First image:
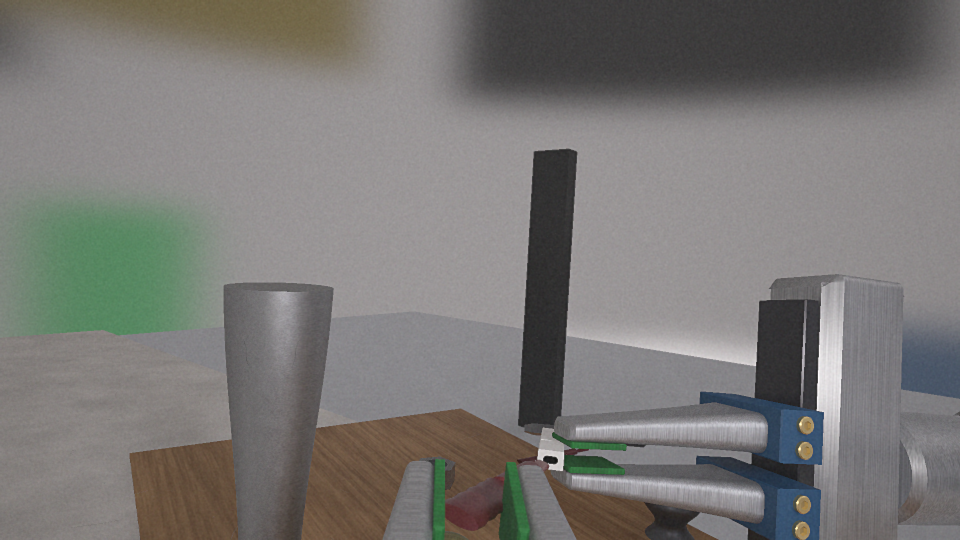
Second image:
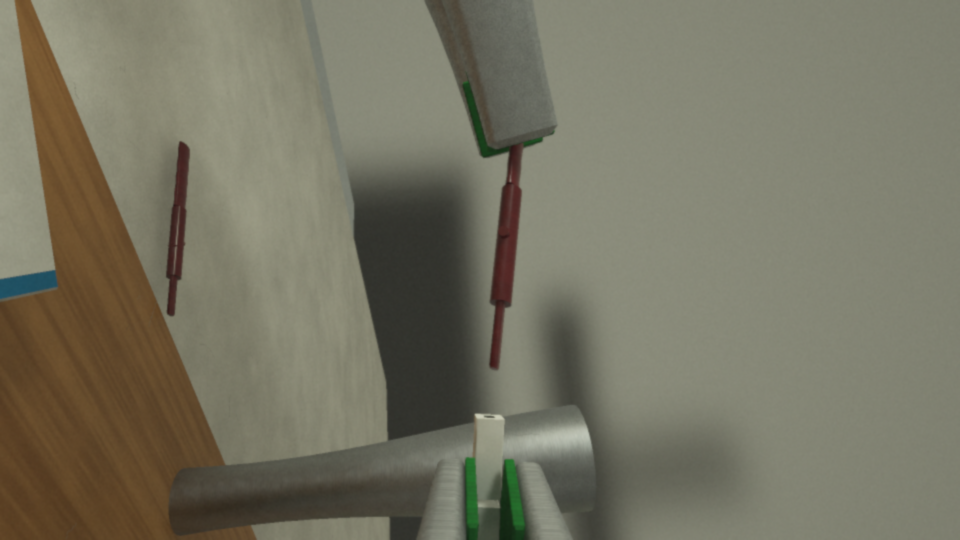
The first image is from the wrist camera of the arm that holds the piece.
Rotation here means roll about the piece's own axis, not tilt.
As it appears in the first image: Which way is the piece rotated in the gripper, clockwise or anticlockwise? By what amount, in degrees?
21 deg clockwise
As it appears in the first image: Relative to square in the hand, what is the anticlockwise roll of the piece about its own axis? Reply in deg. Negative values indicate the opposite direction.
-21
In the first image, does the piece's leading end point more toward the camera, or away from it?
Away
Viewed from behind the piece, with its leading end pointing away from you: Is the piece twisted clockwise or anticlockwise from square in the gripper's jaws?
Clockwise
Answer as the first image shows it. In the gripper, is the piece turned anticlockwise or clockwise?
Clockwise
